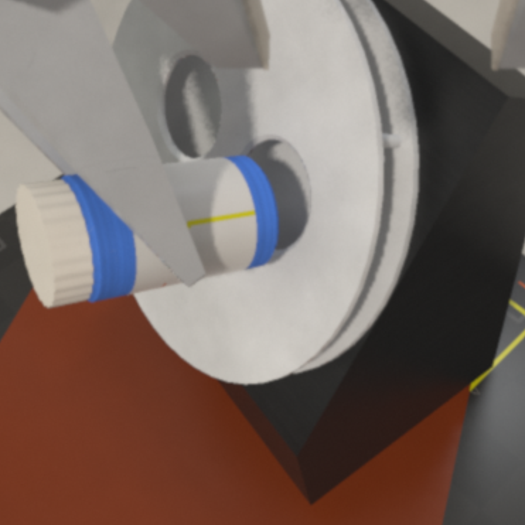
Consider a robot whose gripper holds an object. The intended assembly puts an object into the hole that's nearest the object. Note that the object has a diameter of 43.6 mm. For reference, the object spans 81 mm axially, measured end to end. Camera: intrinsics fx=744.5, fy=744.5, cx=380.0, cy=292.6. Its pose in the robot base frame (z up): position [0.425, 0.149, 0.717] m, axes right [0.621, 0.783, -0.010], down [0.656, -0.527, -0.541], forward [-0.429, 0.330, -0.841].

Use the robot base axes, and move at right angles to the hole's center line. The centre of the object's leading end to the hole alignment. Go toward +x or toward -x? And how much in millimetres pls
-x, 5.4 mm

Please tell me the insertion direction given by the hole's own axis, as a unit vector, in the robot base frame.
[0.00, 0.83, -0.56]

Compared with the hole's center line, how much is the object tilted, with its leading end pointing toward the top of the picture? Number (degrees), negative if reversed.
4.8

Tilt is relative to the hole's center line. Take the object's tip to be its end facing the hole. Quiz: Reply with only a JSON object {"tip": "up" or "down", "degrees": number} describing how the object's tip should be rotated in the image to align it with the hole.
{"tip": "down", "degrees": 4.8}

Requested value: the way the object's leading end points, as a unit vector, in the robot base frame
[0.11, 0.92, -0.38]

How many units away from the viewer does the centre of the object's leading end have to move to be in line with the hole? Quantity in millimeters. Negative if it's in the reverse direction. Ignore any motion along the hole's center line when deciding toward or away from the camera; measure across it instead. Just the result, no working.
2.2

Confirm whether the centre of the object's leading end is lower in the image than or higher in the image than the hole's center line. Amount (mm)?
lower, 5.8 mm

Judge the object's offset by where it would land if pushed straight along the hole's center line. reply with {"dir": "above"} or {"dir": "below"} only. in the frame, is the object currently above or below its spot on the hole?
{"dir": "below"}

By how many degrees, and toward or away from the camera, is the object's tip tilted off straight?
12.0 degrees, toward the camera.

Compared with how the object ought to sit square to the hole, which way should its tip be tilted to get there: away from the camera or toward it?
Away from the camera
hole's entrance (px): (269, 195)
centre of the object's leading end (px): (253, 211)
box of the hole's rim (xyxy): [235, 139, 307, 250]
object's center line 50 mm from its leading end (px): (127, 231)
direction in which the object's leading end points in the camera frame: [0.79, -0.21, 0.58]
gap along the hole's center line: 11.0 mm
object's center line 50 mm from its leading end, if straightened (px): (138, 219)
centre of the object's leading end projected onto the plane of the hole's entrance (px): (274, 209)
